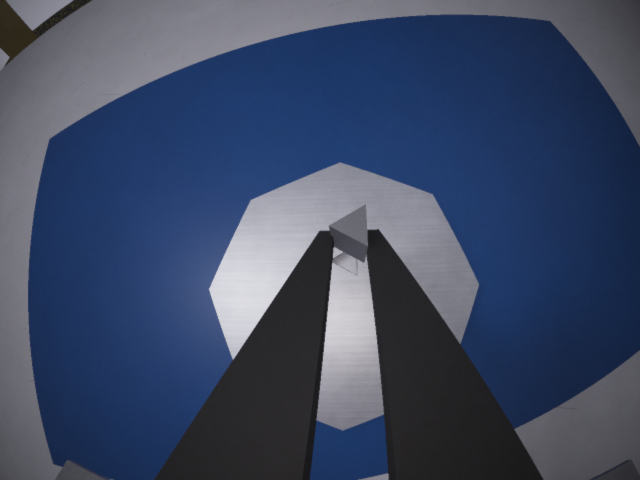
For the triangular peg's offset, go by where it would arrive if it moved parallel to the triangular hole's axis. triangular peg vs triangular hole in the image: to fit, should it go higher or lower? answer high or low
high
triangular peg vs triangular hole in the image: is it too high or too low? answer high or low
low
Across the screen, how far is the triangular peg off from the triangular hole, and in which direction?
3 mm to the right
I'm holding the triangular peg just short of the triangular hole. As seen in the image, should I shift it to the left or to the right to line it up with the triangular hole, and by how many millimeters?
To the left, 3 mm
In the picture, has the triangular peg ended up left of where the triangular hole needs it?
No
